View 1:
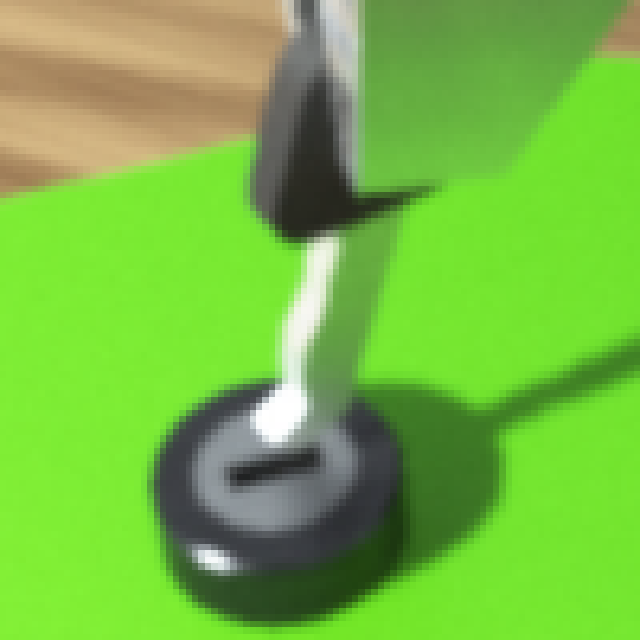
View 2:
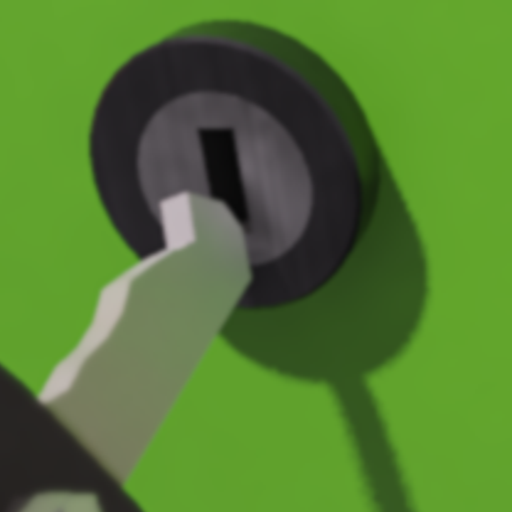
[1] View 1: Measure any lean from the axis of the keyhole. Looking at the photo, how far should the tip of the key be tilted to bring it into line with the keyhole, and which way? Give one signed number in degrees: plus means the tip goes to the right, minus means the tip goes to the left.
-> 16°

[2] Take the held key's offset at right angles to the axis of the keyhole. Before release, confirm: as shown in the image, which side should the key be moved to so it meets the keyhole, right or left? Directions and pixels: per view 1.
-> Left

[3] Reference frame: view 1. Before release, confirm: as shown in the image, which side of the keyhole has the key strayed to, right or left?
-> Right

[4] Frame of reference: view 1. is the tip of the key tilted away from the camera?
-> yes

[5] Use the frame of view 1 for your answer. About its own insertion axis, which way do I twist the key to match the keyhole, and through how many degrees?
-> Clockwise, through 22 degrees.

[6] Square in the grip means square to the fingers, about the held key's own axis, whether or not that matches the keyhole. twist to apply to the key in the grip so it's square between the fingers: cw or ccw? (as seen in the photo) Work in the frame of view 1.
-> cw

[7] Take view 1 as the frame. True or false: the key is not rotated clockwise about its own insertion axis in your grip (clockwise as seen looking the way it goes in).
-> True
